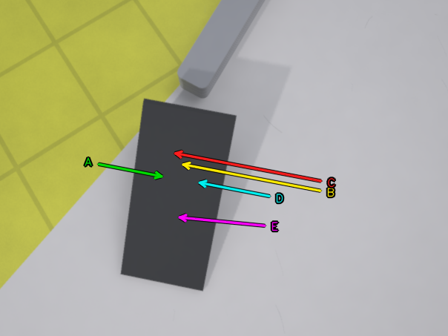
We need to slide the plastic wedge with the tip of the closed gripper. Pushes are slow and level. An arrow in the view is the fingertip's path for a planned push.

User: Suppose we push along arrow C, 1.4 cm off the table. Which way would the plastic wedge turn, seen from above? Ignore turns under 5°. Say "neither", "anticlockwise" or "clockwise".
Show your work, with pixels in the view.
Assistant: The push goes from (320, 180) to (175, 153).
In the view, it goes mostly left.
The center of mass is at (181, 177).
The push's line passes above the center of mass.
Pushing left, above the center of mass, turns it counterclockwise.
Answer: anticlockwise
